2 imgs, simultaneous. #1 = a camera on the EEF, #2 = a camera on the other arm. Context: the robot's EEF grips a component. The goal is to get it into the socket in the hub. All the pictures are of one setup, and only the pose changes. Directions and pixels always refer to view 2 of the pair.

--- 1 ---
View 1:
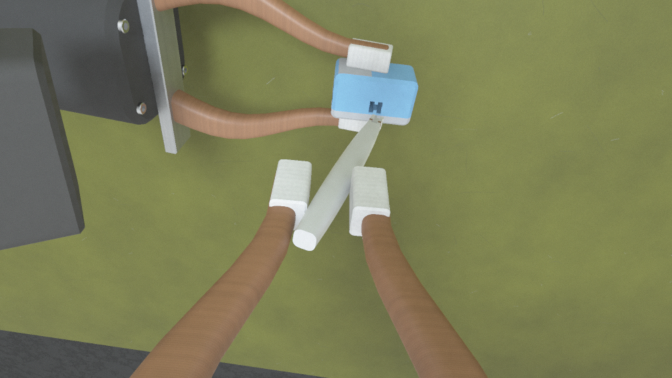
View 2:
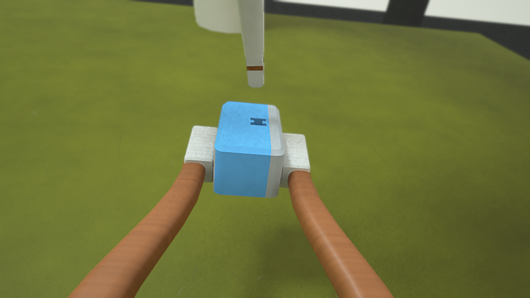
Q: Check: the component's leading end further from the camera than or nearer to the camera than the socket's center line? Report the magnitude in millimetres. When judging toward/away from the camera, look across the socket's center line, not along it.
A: 0 mm

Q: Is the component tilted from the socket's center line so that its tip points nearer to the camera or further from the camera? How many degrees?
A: 17° further

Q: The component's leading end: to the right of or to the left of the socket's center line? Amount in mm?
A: 2 mm left

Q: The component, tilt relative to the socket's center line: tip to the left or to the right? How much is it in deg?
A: 8° right

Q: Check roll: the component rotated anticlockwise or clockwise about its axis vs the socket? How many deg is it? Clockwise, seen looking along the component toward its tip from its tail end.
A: 4° clockwise
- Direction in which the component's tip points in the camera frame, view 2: [0.04, 0.68, 0.74]

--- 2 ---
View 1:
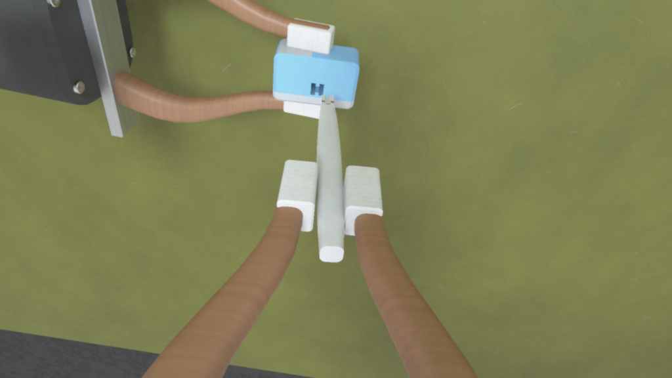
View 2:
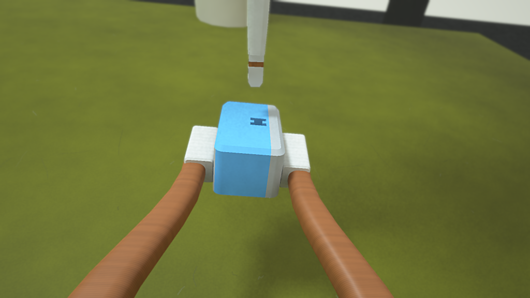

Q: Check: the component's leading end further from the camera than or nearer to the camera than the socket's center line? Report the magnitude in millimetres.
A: 4 mm further

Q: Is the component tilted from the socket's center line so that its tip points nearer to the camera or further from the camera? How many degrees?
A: 3° nearer

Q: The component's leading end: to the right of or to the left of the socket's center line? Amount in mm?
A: 2 mm left

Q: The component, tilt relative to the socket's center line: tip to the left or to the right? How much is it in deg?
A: 3° right

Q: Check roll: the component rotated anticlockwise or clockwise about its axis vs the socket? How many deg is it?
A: 2° anticlockwise
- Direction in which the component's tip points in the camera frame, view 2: [-0.05, 0.88, 0.47]
